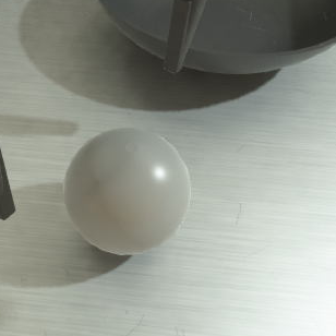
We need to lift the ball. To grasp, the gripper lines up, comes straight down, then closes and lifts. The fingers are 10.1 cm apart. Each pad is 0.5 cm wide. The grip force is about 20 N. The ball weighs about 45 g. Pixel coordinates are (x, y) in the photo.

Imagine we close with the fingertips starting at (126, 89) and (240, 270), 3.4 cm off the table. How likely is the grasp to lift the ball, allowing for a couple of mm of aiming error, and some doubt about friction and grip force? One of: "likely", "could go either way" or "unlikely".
unlikely
